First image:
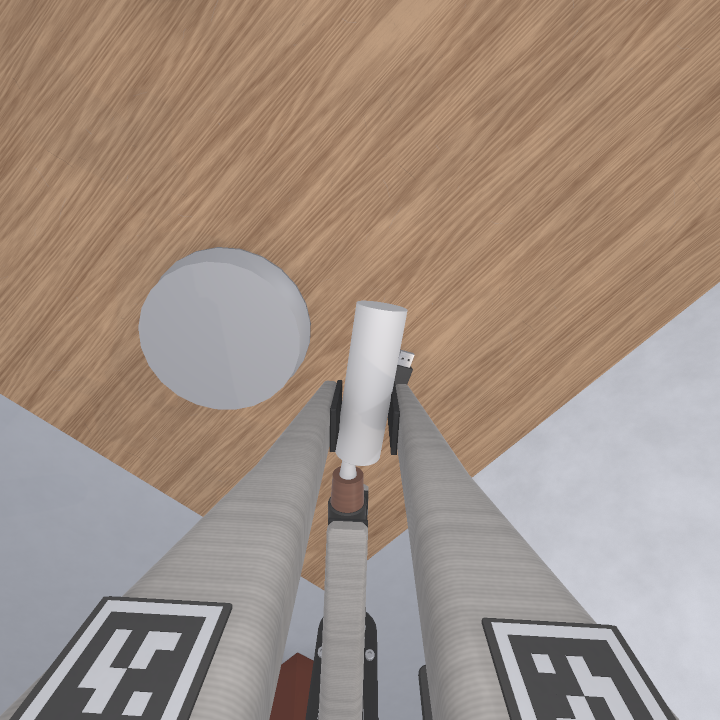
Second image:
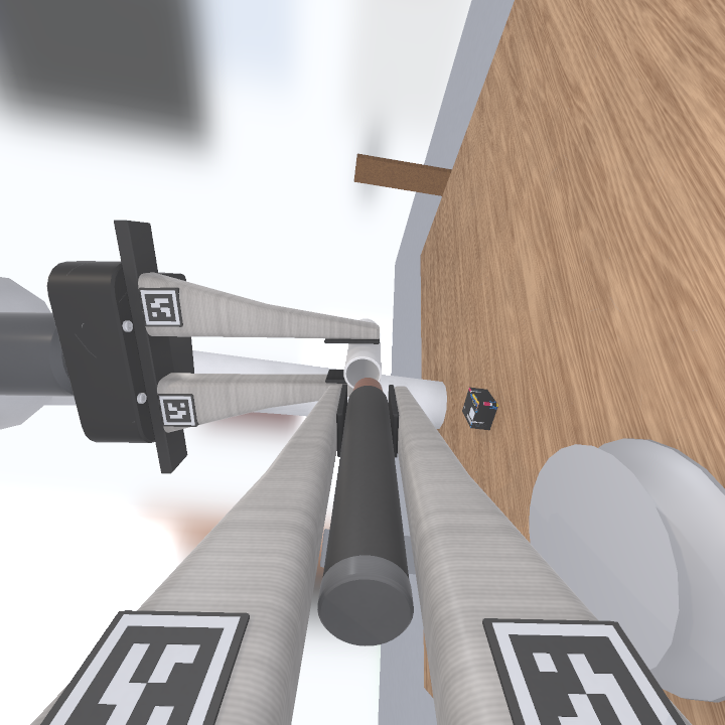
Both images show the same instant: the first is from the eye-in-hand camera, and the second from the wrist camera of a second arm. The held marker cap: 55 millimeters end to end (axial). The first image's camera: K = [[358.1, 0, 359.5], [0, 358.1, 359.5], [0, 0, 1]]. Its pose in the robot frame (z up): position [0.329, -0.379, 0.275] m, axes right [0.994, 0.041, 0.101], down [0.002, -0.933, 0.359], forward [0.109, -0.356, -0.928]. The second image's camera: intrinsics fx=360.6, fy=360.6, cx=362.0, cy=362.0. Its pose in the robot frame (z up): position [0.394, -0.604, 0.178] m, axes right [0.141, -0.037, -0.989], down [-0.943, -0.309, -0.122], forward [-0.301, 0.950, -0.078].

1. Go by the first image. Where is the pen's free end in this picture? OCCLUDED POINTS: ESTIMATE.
(348, 455)

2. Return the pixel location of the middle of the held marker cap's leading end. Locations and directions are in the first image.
(357, 453)

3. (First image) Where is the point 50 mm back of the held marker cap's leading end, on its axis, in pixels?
(379, 320)

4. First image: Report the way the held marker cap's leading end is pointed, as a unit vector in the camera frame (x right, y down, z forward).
[-0.15, 0.94, 0.30]

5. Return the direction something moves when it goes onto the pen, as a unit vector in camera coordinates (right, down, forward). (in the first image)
[-0.04, 0.95, 0.30]

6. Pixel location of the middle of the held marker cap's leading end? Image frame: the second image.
(362, 374)

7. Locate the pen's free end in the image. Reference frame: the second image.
(368, 383)

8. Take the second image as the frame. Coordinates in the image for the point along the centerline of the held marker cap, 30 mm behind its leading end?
(364, 348)

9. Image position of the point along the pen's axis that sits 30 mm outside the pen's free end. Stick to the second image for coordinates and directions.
(368, 362)

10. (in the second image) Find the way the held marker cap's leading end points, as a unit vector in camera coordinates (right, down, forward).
[-0.03, 0.41, -0.91]

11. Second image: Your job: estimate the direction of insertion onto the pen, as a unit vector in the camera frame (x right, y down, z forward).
[-0.02, 0.30, -0.95]

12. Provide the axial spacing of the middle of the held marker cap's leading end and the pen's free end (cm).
0.27 cm

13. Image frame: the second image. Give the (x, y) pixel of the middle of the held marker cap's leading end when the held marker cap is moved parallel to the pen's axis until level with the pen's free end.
(362, 376)

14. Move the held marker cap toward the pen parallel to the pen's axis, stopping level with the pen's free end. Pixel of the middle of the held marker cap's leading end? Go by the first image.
(357, 459)

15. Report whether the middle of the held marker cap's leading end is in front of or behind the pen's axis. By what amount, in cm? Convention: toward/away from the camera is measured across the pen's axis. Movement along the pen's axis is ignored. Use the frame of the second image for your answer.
in front, 0.33 cm

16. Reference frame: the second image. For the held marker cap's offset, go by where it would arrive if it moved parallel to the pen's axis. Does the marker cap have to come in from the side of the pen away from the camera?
No

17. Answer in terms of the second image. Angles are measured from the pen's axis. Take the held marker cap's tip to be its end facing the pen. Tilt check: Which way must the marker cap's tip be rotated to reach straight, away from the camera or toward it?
The tip must be rotated 6.4° toward the camera.

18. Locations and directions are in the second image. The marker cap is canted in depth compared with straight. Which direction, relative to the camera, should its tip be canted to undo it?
Toward the camera

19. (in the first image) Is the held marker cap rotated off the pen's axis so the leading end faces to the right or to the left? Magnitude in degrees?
left, 6.4°

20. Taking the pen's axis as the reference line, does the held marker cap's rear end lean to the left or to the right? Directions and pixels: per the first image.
right

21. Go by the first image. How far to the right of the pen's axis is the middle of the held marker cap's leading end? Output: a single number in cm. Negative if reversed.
0.33

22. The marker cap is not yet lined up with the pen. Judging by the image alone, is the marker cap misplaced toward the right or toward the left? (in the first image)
Toward the right
